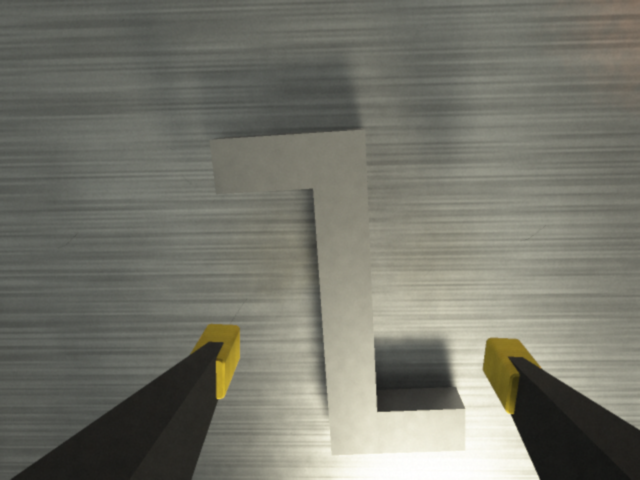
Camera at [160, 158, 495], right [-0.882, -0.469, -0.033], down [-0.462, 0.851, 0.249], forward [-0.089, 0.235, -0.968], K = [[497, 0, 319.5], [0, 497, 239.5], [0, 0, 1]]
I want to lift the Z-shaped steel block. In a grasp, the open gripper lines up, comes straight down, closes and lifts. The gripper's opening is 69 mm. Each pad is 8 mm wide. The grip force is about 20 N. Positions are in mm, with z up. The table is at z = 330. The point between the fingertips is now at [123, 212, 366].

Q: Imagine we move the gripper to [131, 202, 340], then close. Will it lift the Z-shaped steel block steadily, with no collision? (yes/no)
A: yes

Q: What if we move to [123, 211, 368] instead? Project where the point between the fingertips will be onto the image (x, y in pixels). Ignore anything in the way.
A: [364, 347]

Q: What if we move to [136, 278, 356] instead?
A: [226, 475]

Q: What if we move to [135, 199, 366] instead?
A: [346, 289]
